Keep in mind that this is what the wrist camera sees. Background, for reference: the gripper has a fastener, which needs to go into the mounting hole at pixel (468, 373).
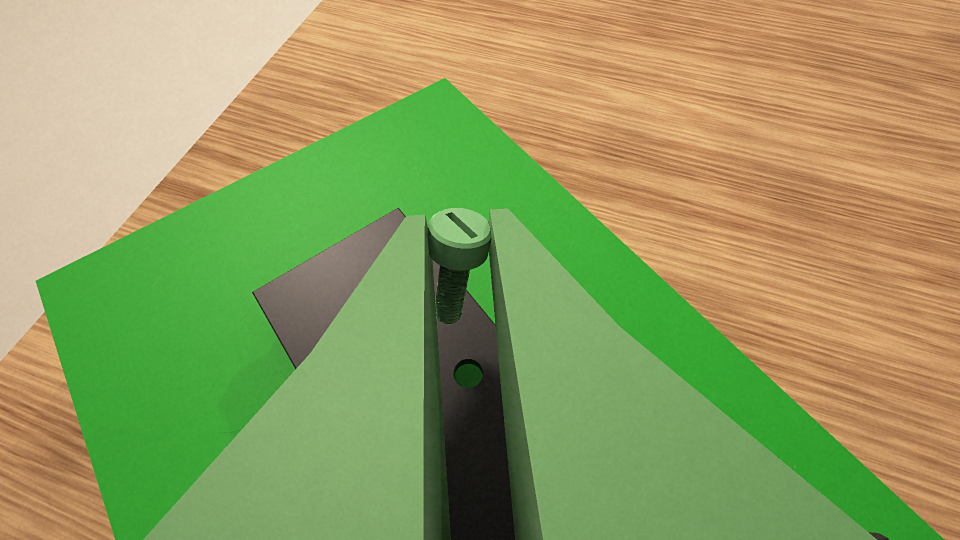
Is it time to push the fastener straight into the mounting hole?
No. Tilt the fastener's top 11 deg left and 17 deg closer to the camera, pivoting on its lower end. Shift the fastener 2.6 mm right and 9.5 mm closer to the camera. Then push it straight in.
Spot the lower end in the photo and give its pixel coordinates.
(447, 314)
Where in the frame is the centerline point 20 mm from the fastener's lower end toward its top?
(458, 241)
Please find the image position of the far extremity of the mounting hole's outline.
(466, 358)
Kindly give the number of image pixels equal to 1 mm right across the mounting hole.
4.4
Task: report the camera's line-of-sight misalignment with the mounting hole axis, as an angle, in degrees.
15 deg
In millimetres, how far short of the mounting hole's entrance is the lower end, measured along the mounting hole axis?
13.5 mm
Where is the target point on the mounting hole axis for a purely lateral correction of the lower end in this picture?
(466, 355)
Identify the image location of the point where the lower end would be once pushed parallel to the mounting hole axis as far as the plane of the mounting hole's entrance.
(451, 335)
